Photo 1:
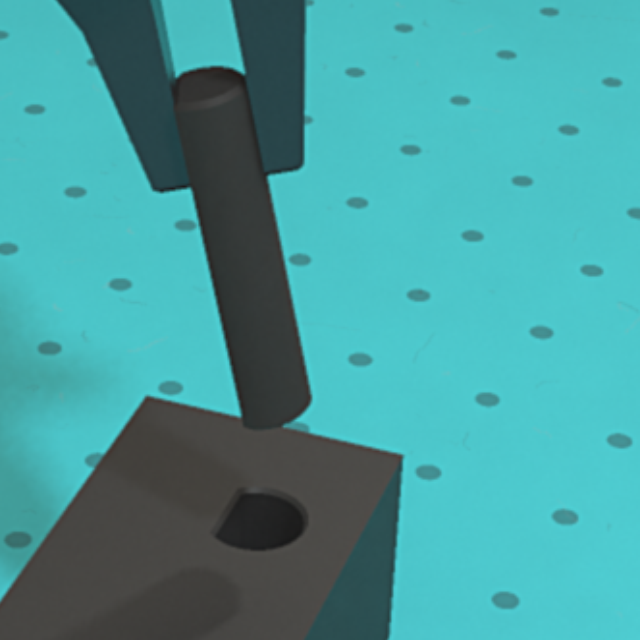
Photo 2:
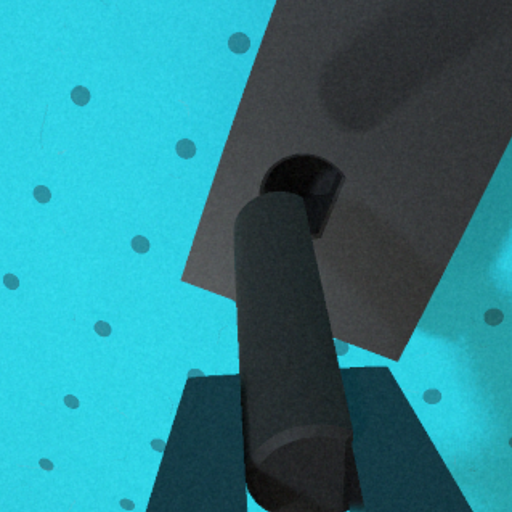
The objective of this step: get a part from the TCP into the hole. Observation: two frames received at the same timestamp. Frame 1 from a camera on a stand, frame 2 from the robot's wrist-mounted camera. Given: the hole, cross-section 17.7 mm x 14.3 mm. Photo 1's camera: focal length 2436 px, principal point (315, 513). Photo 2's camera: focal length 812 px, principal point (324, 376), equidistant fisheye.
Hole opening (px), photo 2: (305, 197)
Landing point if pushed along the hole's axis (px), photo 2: (297, 177)
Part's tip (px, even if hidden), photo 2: (277, 229)
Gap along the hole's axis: 0.0275 m
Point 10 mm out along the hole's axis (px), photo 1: (257, 474)
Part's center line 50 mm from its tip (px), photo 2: (303, 414)
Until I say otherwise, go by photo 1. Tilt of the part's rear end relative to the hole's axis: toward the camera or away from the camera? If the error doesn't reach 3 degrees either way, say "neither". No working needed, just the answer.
Away
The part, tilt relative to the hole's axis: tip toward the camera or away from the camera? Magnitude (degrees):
Toward, 4 degrees
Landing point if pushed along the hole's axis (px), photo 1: (265, 533)
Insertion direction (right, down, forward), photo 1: [-0.04, 0.80, 0.60]
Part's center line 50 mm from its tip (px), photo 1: (214, 150)
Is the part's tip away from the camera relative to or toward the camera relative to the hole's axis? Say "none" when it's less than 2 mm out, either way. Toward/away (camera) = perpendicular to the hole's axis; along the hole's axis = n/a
Toward
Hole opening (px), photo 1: (256, 518)
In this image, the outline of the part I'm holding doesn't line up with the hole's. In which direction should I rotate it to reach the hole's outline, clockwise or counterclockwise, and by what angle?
Clockwise, 20°.
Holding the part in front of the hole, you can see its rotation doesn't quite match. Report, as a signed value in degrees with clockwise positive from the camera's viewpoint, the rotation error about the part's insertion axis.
-20 degrees
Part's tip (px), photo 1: (269, 408)
